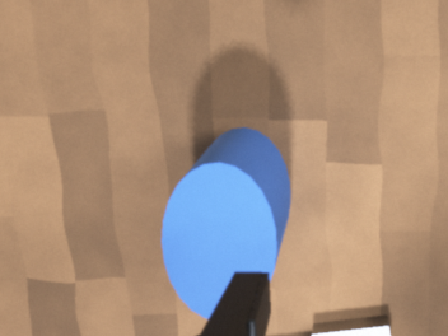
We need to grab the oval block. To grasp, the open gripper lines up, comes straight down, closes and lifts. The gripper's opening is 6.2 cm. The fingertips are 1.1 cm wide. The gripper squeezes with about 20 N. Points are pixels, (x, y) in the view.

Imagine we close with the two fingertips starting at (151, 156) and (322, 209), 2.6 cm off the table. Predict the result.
It's held firmly, and lifts cleanly.
